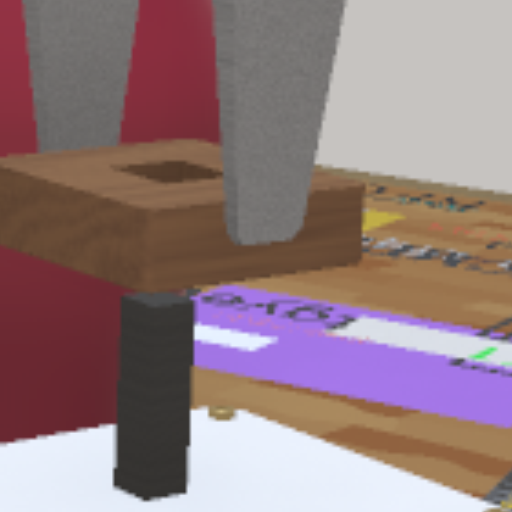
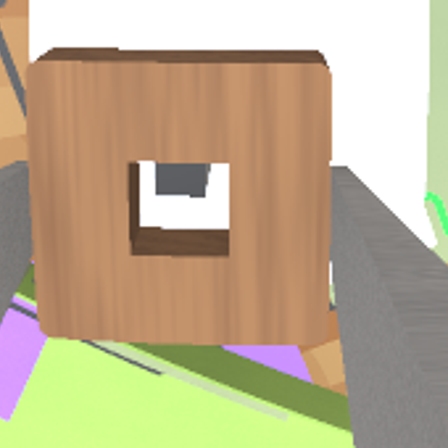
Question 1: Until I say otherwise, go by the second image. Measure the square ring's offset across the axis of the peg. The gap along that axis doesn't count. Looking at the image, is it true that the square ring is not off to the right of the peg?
No

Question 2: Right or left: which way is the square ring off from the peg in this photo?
It's off to the right.

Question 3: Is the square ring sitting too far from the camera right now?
No

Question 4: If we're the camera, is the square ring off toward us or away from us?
toward us

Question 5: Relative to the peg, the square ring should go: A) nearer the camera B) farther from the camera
B
